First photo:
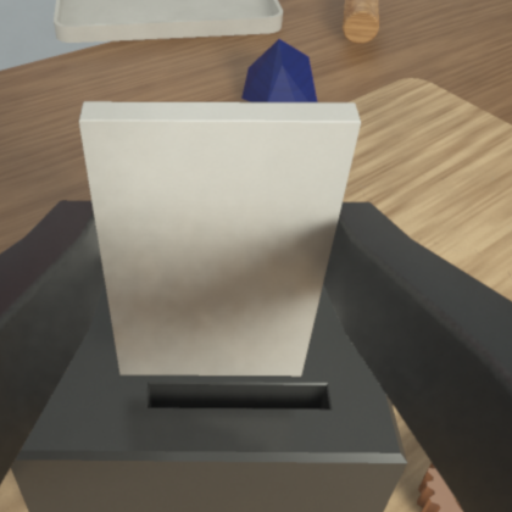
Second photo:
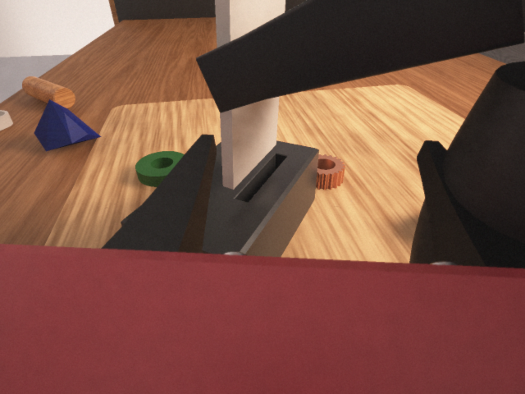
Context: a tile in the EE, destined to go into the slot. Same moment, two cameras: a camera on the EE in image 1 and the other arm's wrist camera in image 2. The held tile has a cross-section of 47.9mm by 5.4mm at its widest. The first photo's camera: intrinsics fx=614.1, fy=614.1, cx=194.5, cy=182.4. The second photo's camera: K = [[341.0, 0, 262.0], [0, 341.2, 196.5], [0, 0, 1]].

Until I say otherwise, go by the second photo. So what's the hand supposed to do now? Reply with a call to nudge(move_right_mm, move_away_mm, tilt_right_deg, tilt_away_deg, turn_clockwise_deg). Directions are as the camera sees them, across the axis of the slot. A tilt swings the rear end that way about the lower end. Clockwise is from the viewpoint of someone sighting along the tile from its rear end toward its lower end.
nudge(5.6, 6.0, -3, 2, 0)
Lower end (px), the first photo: [210, 366]
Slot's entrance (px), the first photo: [238, 395]
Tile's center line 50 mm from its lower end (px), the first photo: [214, 243]
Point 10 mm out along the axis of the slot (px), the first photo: [240, 375]
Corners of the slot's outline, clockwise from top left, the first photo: [149, 382], [326, 384], [330, 408], [147, 406]
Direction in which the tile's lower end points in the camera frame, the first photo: [0.00, 0.73, 0.69]
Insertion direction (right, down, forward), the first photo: [0.00, 0.76, 0.65]
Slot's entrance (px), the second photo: [263, 175]
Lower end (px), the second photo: [252, 163]
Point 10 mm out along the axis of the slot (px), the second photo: [263, 158]
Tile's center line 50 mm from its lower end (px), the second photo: [254, 59]
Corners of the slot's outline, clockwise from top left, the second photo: [275, 153], [287, 155], [247, 201], [234, 198]
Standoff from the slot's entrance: 1.1 cm
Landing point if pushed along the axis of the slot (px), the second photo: [252, 181]
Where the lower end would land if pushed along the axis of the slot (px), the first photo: [209, 387]
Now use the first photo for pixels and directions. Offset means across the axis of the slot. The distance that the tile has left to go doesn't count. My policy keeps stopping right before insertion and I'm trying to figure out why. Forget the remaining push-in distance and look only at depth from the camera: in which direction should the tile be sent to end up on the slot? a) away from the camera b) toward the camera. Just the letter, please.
b
